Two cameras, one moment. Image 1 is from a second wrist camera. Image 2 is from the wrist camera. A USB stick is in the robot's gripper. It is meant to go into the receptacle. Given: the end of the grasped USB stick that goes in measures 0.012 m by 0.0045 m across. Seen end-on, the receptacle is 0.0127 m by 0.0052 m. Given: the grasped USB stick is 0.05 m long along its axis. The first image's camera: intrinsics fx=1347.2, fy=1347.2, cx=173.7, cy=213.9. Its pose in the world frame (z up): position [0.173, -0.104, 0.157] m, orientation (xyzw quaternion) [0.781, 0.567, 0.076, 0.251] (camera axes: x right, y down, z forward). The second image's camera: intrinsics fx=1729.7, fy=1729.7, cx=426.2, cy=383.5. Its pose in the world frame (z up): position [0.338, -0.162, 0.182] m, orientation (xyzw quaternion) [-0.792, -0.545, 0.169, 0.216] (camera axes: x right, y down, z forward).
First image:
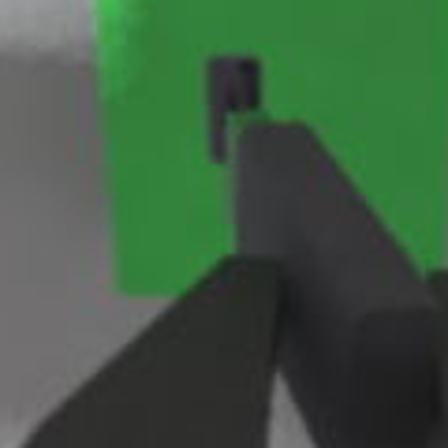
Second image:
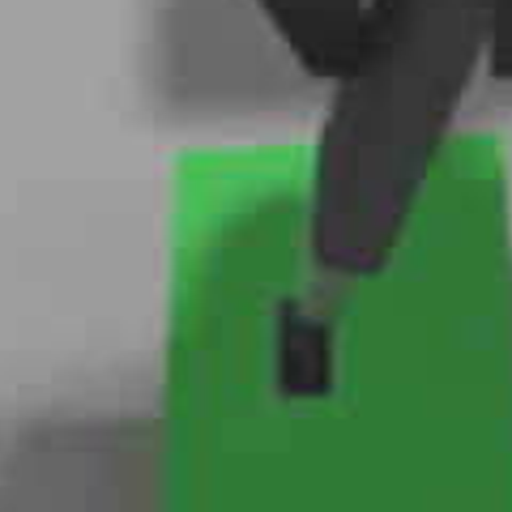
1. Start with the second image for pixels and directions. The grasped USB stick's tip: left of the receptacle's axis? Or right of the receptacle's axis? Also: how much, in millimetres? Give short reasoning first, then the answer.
Tip at x=318, y=280, receptacle at x=303, y=346
Gap along the axis ≈ 13.1 mm
Pushed straight in, it lands at x=328, y=345
Its miss has a component of 24.8 px right
Scale that way ≈ 8.64 px/mm
Offset = 24.8 / 8.64 = 2.9 mm
So: 2.9 mm right

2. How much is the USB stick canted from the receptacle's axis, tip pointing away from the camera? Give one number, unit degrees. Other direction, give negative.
-2

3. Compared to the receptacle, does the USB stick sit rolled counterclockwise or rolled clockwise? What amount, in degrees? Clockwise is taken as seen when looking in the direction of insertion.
3° clockwise

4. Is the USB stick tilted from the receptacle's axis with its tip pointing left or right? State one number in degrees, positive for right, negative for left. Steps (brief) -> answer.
Tip at x=318, y=280
30 mm back along its center line: x=396, y=87
If it were straight, that would be at x=291, y=98
The difference has a component of 106.9 px right
At about 10.47 px/mm, that's 106.9 / 10.47 = 10.2 mm
Its tail end leans asin(10.2 / 30) = 20° that way, so its tip points left
So: -20
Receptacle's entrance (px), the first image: x=234, y=111
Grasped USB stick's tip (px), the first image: x=246, y=162
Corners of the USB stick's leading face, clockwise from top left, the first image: x=226, y=111, x=267, y=108, x=264, y=211, x=224, y=214
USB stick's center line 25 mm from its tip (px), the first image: x=305, y=261
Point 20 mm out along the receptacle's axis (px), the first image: x=210, y=190
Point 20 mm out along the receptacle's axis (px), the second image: x=285, y=243
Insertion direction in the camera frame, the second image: [0.03, 0.53, 0.85]
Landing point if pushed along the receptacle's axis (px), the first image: x=259, y=112

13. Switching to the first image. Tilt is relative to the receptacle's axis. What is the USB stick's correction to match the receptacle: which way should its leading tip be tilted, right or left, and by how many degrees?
Right, 18 degrees

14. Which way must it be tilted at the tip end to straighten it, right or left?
right
